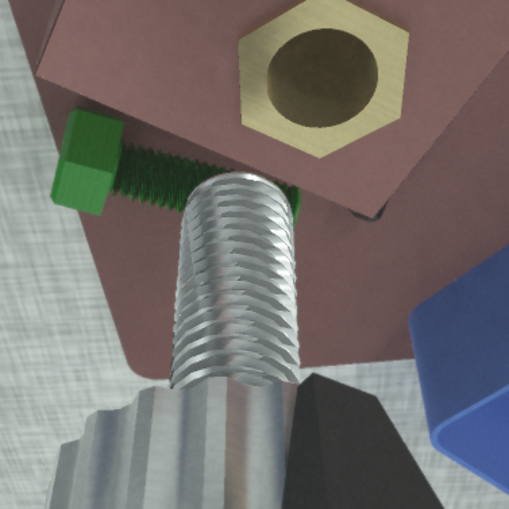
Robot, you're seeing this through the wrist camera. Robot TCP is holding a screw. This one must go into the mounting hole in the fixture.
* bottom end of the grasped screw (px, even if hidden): [237, 214]
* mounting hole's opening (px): [321, 80]
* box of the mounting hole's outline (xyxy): [266, 28, 378, 127]
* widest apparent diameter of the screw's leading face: 100 px
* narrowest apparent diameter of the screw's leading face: 79 px
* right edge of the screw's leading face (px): [287, 211]
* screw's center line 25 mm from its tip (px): [236, 309]
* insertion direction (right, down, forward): [0.01, -0.72, 0.70]
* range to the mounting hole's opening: 17.6 cm
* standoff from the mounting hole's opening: 24.1 mm
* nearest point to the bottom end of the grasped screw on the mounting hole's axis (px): [331, 155]
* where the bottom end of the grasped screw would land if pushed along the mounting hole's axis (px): [237, 137]
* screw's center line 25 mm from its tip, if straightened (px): [237, 313]

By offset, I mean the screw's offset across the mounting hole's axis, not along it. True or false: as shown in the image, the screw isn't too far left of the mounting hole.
False

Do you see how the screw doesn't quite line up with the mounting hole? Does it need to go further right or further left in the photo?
It needs to go further right.

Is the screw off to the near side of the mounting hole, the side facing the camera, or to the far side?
far

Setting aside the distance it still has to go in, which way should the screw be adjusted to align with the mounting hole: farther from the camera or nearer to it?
Nearer

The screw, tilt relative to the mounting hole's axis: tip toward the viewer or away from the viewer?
away

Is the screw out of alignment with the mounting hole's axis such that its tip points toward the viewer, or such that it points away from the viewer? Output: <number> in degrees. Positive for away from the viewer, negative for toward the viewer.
2
